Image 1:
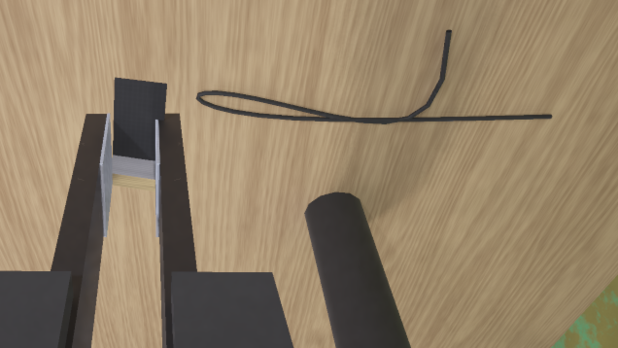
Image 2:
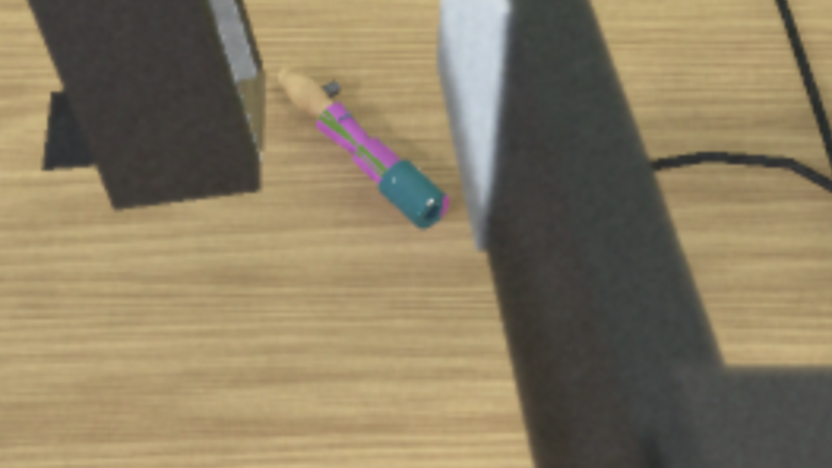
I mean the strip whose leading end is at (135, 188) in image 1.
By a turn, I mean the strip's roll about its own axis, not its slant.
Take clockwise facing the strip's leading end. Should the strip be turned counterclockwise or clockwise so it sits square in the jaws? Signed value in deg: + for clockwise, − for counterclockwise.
11
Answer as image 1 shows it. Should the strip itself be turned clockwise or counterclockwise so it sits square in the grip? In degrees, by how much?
counterclockwise, 11°
